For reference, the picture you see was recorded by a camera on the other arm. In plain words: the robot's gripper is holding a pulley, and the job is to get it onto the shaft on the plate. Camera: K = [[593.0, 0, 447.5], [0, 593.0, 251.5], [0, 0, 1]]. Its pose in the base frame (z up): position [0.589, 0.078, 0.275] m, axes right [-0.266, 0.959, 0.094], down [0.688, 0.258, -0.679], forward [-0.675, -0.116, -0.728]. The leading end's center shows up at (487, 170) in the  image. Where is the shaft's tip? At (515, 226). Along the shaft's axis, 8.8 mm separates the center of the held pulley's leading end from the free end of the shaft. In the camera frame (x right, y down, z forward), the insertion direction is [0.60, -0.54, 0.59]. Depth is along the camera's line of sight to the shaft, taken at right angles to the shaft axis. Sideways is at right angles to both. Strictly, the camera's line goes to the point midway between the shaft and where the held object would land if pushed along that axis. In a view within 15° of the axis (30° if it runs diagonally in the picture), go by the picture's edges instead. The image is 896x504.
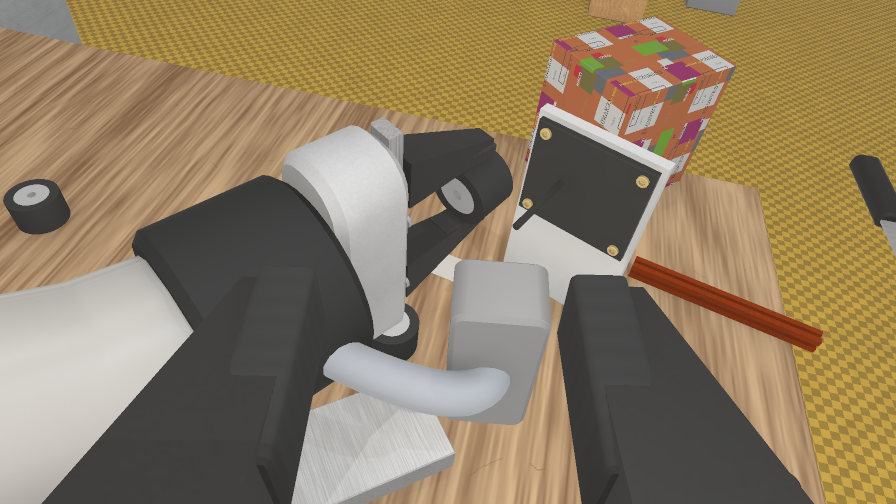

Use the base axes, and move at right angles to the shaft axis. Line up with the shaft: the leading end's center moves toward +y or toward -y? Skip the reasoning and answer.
+y

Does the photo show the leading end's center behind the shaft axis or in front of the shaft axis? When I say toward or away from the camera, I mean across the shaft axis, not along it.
in front

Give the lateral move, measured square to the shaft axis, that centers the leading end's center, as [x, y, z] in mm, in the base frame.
[5.5, 14.0, -30.4]

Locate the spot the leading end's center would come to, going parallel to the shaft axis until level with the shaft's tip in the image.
(499, 160)

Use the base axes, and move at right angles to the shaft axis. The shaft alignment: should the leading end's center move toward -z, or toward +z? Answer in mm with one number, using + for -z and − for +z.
+30

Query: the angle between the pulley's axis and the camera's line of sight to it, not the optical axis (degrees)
55.9°

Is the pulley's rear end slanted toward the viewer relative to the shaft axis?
no

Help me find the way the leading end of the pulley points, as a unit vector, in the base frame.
[-0.88, 0.45, 0.14]

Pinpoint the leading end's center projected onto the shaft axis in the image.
(505, 237)

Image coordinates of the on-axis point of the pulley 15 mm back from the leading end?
(464, 189)

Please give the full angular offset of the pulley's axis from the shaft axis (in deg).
9.7°
